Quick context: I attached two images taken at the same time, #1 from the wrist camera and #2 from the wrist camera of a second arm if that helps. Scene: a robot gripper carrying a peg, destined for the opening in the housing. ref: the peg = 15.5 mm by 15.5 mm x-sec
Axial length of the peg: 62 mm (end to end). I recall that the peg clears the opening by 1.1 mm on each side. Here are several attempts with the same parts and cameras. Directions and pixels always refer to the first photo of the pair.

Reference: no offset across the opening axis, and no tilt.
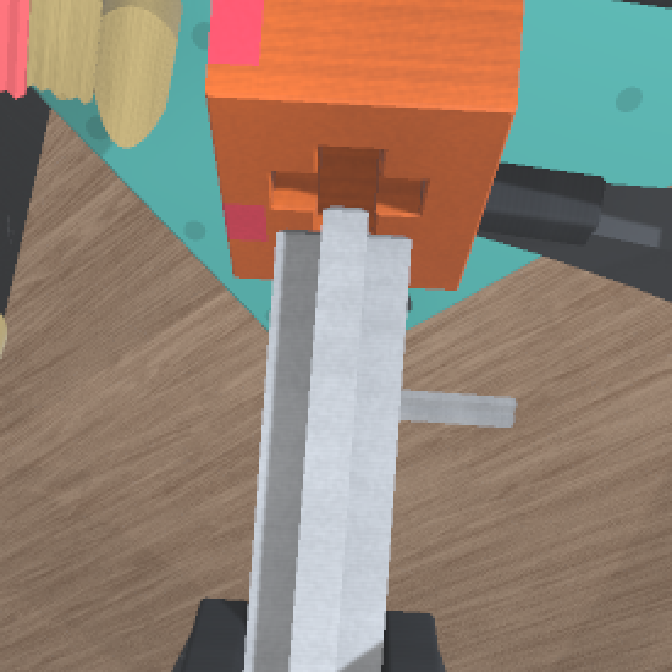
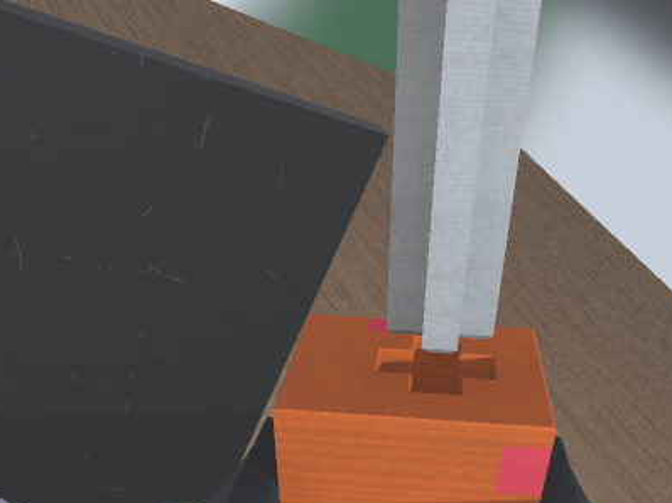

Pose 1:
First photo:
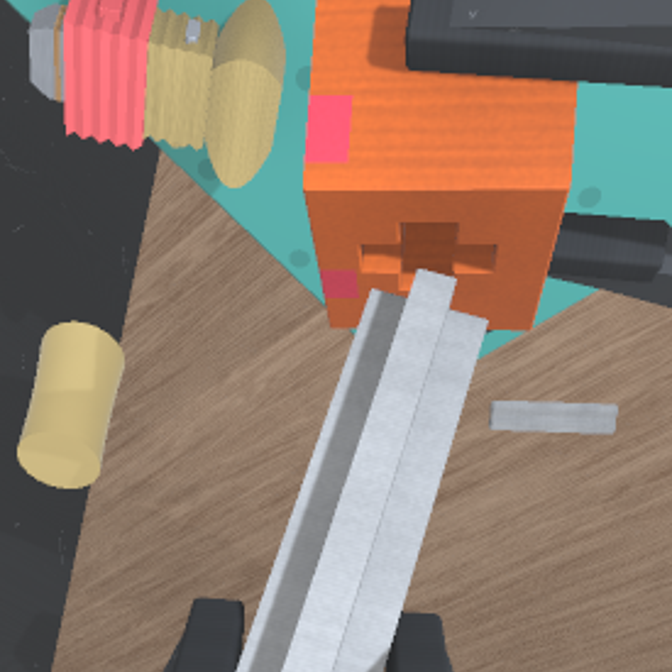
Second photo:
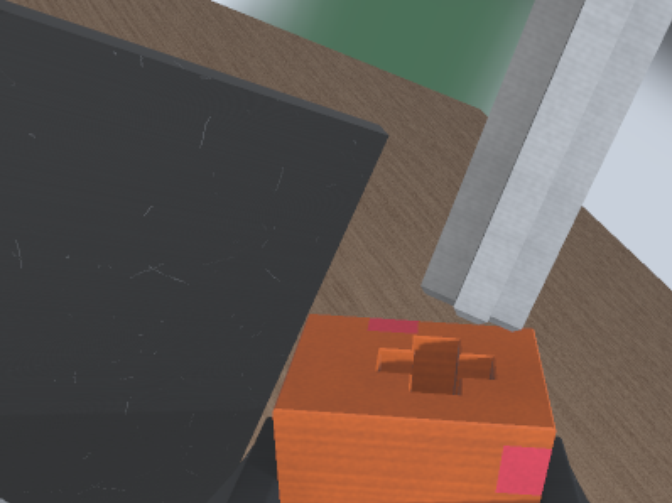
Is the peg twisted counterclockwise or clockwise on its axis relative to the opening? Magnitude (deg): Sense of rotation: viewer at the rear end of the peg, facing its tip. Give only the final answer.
clockwise, 6°

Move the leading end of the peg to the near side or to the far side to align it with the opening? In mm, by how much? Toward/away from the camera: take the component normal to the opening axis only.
far side, 4.0 mm

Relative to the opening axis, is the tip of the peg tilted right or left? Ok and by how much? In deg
right, 11°

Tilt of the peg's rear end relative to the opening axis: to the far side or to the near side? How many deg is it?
near side, 19°

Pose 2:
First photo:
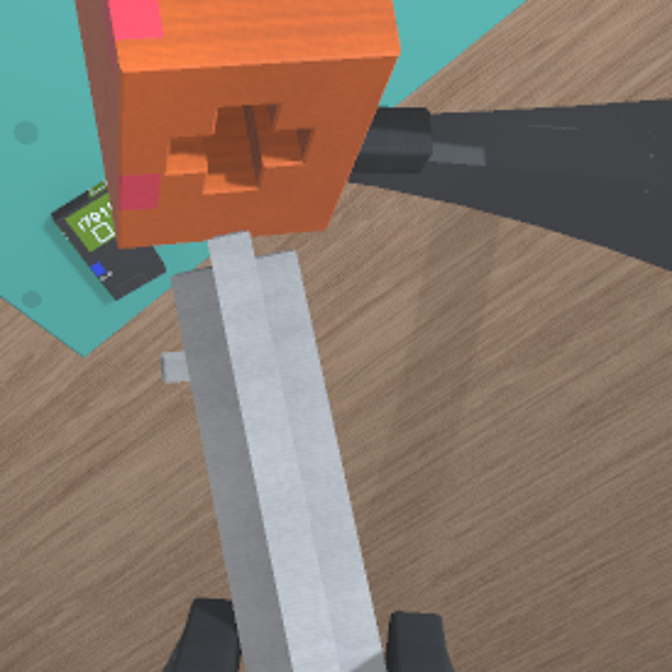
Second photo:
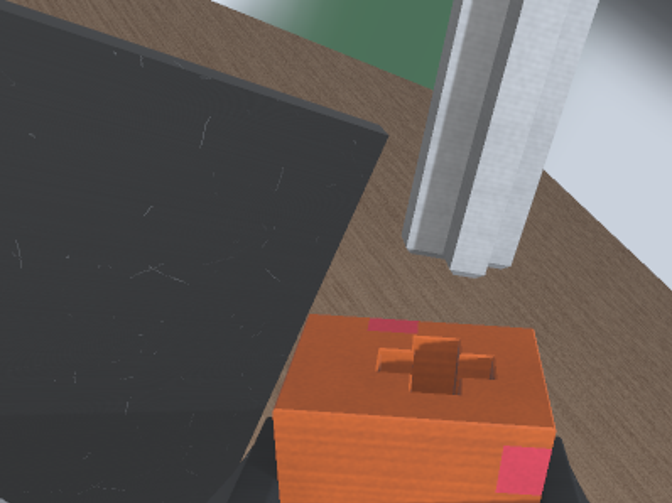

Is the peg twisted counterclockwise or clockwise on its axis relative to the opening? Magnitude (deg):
counterclockwise, 11°

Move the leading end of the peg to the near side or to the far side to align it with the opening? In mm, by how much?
far side, 2.0 mm

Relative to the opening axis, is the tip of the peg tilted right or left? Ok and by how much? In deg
left, 2°

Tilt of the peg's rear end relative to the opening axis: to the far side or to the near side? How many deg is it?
near side, 10°
